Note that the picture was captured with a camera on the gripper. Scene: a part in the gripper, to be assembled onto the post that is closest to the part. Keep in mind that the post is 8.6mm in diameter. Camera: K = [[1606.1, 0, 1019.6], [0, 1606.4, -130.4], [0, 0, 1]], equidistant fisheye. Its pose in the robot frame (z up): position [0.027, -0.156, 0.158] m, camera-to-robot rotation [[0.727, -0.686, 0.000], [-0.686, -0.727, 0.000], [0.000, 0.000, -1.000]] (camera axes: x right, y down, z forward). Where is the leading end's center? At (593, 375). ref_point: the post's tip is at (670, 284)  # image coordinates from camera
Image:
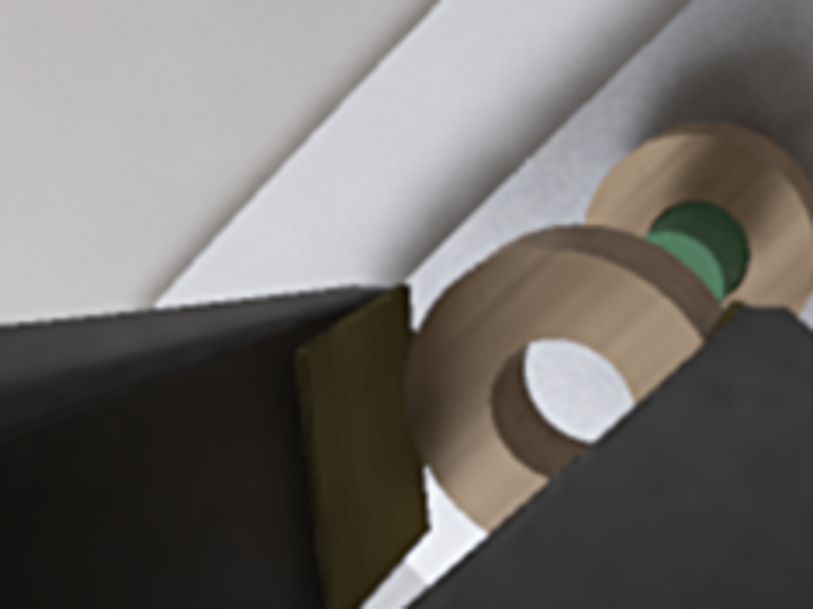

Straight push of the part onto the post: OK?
Yes. It's lined up and straight, so guide it straight on.

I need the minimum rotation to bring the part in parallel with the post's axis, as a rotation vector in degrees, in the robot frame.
[0, 0, 0]
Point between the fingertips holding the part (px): (574, 421)
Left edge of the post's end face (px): (619, 282)
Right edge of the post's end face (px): (723, 286)
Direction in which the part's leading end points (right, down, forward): [0.00, 0.00, 1.00]
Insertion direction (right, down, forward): [0.00, 0.00, 1.00]
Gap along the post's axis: 24 mm
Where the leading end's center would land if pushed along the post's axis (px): (670, 284)
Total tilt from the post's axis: 0°
